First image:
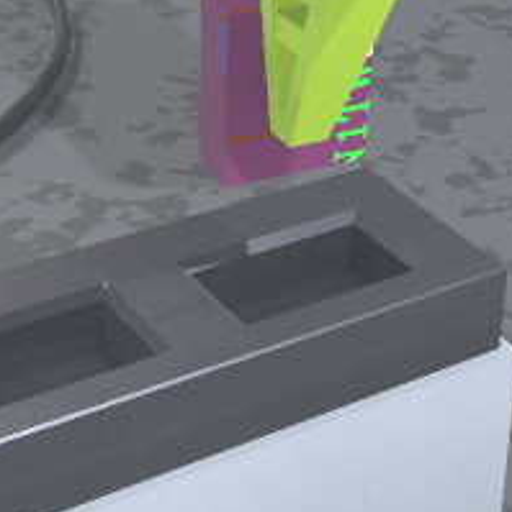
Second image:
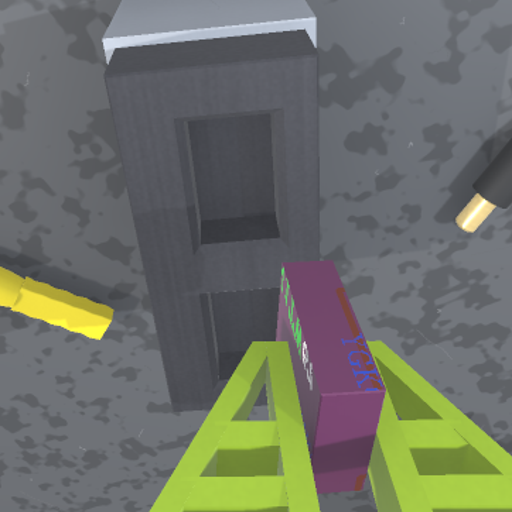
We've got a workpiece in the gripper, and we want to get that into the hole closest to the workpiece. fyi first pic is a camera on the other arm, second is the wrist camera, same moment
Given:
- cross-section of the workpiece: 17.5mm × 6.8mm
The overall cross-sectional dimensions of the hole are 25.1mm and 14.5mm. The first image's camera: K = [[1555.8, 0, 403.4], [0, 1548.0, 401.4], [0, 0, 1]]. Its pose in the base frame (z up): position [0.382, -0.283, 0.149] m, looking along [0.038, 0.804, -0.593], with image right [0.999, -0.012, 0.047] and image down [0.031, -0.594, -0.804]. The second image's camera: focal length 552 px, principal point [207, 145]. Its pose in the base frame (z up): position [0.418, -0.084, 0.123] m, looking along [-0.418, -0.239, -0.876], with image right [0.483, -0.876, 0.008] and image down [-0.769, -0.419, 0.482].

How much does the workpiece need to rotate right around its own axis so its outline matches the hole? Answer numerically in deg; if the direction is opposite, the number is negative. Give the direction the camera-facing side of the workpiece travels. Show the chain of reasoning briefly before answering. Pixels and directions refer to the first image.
Across its leading end, its midline runs from [211, 173] to [350, 145]
Matched to the hole, that would run from [215, 177] to [346, 142]
So it's rolled about 6° left
Answer: 6
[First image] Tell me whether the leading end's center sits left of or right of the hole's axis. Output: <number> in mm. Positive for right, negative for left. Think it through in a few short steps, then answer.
Leading end at [282, 159], hole at [303, 263]
Gap along the axis ≈ 20.5 mm
Pushed straight in, it lands at [282, 309]
Its miss has a component of 20.6 px left
Scale that way ≈ 8.06 px/mm
Offset = 20.6 / 8.06 = 2.6 mm
Answer: -2.6
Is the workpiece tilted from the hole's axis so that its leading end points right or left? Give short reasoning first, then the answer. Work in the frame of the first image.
Leading end at [282, 159]
10 mm back along its center line: [286, 80]
If it were straight, that would be at [282, 78]
The difference has a component of 3.4 px right
At about 9.14 px/mm, that's 3.4 / 9.14 = 0.4 mm
Its tail end leans asin(0.4 / 10) = 2° that way, so its leading end points left
Answer: left
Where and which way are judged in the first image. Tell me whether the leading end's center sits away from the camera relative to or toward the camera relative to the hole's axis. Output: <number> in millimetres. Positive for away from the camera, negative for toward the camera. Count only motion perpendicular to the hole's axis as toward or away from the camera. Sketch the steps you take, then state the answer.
The first image: leading end at [282, 159], hole at [303, 263]
The second image: leading end at [301, 308], hole at [235, 187]
Let g be the gap along the axis, d the offset away from the first image's camera, and s the offset to the right in the first image
s ≈ -2.6 mm
In the first image it looks 11.8 mm out along the axis: 0.85 g + 0.52 d = 11.8
In the second image it looks 7.8 mm across the axis (right is positive): -0.84 d + 0.54 s = 7.8
Solving: g = 20.6 mm, d = -11.0 mm
Answer: -11.0
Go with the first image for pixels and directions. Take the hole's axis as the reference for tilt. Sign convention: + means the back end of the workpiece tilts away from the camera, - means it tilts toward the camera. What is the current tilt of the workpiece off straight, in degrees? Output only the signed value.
-3
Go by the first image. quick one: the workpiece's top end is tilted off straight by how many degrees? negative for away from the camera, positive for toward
+3°
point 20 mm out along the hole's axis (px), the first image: [304, 121]
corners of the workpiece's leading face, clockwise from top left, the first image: [199, 159], [336, 131], [364, 159], [224, 189]
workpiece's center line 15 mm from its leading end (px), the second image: [330, 401]
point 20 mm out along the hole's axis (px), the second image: [242, 268]
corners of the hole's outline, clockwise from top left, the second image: [183, 125], [275, 116], [281, 242], [200, 249]
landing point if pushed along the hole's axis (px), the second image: [283, 221]
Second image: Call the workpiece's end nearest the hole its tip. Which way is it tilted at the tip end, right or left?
left
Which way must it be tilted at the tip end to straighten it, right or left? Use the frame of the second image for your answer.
right
